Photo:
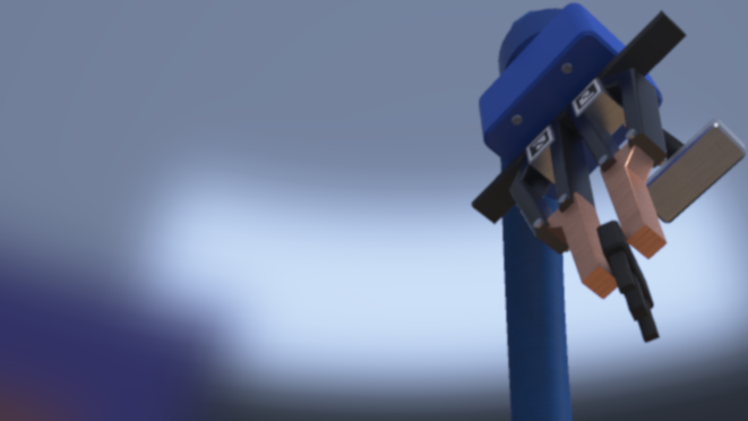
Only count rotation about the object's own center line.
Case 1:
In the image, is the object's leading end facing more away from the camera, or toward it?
Toward
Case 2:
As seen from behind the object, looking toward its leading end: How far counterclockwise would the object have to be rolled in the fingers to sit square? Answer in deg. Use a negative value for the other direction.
-22
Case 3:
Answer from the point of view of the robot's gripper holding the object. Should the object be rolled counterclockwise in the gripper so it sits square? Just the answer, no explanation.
No
